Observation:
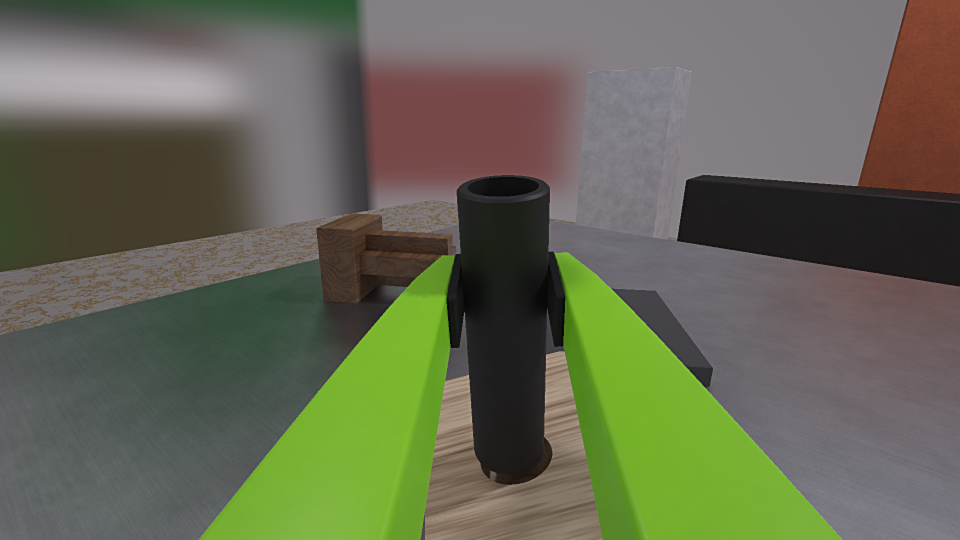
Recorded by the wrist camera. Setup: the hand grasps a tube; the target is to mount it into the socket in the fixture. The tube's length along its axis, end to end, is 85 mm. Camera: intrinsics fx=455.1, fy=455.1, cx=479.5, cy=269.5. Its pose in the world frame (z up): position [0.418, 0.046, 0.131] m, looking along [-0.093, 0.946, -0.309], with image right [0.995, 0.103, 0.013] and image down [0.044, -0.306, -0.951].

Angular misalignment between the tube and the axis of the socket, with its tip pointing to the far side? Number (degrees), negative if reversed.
8
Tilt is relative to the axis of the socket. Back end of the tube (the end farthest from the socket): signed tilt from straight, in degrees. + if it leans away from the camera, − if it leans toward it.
-8°
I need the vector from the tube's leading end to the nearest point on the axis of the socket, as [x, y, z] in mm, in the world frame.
[1.4, 0.1, 0.3]
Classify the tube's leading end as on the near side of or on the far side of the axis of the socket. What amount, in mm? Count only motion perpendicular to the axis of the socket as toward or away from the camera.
0 mm
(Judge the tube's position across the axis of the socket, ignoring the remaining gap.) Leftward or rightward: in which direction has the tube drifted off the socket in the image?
Leftward
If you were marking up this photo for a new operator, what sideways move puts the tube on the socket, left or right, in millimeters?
Right, 1 mm
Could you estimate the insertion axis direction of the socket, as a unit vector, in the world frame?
[0.23, 0.05, -0.97]
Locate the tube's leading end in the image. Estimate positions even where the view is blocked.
[508, 445]
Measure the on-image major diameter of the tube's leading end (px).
70
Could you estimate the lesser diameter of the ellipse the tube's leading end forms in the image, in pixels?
55
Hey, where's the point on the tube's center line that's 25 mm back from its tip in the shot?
[507, 384]
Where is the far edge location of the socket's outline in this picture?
[509, 432]
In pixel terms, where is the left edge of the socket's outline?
[480, 465]
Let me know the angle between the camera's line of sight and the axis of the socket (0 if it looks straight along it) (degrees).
48
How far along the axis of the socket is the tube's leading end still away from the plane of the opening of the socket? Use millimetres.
4 mm
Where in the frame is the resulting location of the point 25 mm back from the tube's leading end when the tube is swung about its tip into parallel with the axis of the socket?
[492, 380]
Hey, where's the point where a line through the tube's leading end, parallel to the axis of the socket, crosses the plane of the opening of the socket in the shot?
[511, 456]
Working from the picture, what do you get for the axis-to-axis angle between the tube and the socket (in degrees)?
12
